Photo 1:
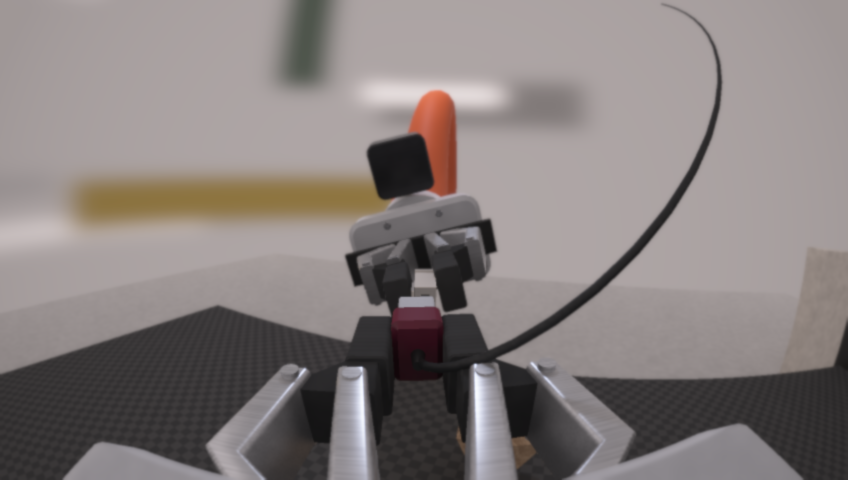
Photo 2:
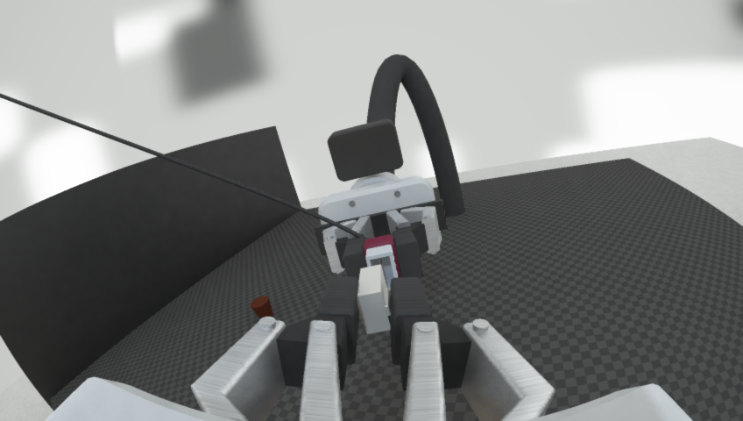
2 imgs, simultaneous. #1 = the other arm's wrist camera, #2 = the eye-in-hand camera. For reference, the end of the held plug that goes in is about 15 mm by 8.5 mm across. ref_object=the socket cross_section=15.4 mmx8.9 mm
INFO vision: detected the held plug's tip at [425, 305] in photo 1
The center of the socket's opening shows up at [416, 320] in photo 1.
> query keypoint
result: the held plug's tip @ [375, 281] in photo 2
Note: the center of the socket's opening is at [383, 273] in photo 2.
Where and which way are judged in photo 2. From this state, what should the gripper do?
Tilt the held plug's rear end 2.5 degrees towards the camera, pivoting on its tip. Shift the held plug 4 mm right and 1 mm away from the camera. Then push it straight in.
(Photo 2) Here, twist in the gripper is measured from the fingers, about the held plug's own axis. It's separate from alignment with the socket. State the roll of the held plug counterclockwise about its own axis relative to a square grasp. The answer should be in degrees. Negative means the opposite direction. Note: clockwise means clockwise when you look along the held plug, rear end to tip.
14.4
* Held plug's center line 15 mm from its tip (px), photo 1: [424, 293]
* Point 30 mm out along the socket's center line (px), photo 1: [416, 291]
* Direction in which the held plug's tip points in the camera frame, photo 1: [0.00, 0.17, -0.99]
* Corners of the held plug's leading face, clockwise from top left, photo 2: [360, 268], [380, 263], [388, 294], [369, 298]
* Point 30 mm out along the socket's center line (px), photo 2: [384, 306]
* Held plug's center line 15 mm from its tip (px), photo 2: [374, 300]
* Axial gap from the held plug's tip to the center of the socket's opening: 10 mm
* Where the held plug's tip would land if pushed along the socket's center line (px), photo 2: [375, 271]
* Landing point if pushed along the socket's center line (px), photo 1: [426, 316]
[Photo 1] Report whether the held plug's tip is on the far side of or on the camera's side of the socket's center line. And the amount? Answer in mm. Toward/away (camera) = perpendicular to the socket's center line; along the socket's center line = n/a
1 mm to the camera's side
